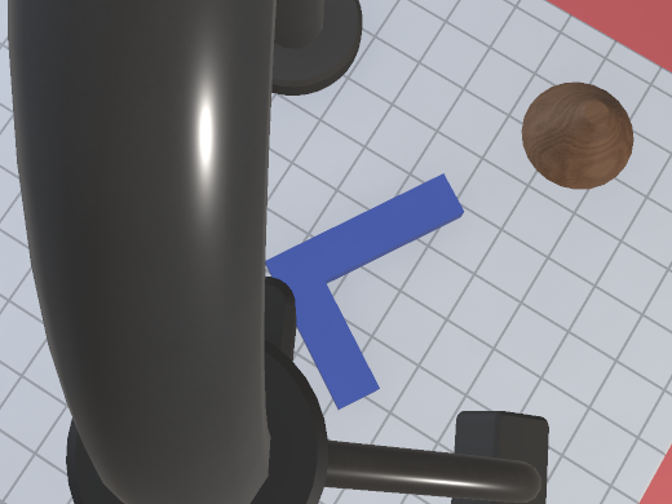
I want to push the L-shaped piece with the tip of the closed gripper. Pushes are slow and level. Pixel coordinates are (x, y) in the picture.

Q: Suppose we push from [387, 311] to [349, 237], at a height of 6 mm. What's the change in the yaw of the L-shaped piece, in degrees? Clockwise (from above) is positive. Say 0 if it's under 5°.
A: -14
